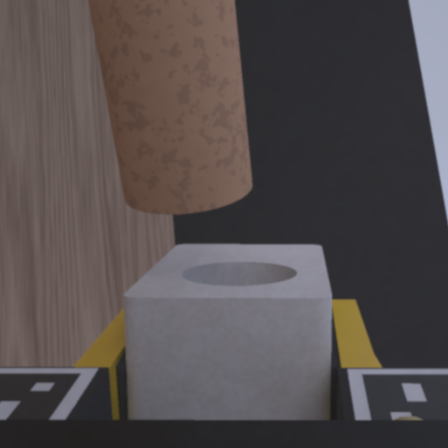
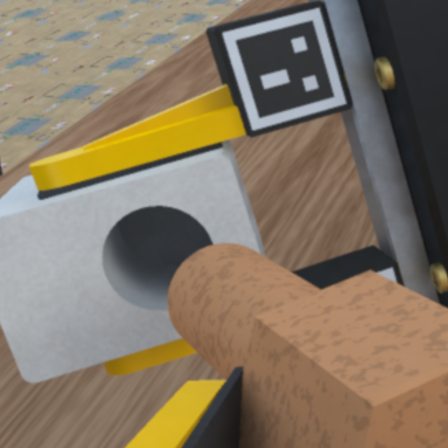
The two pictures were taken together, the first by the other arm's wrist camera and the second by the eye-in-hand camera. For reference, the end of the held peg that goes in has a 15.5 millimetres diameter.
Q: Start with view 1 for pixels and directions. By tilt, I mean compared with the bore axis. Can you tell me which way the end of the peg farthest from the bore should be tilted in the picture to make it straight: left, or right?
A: Right

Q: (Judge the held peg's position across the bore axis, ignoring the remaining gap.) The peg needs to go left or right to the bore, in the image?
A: Right

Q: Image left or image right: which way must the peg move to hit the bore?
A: Image right

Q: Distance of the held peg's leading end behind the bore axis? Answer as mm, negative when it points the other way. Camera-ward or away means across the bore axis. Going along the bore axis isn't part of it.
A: -7.0

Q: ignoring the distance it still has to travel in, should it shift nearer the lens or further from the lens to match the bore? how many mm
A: further from the lens, 7.0 mm

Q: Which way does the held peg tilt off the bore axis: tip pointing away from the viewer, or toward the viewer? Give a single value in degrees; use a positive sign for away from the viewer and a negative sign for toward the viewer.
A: 15

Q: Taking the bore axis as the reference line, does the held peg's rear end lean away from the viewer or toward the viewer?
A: toward
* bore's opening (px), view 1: (239, 272)
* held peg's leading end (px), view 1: (189, 189)
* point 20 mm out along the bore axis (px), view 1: (238, 124)
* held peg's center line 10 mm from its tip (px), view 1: (178, 109)
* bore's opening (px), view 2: (159, 258)
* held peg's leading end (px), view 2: (224, 297)
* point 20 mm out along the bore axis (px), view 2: (152, 294)
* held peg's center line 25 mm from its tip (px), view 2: (287, 346)
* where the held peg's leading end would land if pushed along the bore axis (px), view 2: (223, 276)
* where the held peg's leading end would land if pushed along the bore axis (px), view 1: (191, 285)
